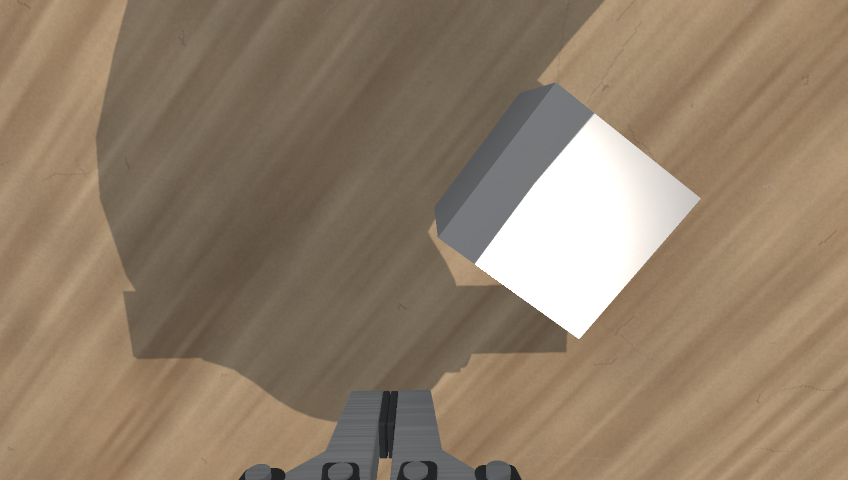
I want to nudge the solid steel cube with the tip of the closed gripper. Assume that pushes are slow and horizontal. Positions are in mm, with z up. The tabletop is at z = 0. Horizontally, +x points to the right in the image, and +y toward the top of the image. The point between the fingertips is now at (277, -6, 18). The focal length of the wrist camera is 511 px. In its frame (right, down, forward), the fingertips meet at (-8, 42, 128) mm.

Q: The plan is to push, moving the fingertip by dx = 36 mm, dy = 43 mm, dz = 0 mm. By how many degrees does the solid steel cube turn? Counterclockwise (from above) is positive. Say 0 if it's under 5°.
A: 38
